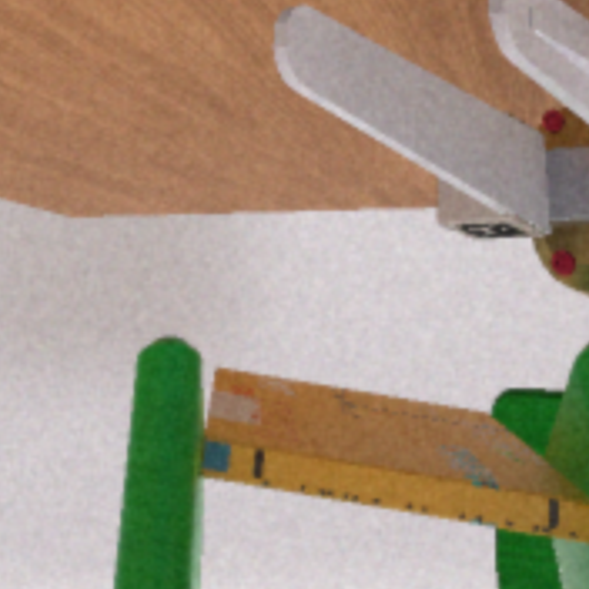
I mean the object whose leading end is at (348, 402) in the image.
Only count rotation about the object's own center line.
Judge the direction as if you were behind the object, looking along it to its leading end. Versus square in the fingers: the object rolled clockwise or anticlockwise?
clockwise
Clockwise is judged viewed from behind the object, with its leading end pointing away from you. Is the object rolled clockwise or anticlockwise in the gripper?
clockwise
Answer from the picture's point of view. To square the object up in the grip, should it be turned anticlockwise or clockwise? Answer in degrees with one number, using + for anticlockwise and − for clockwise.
+8
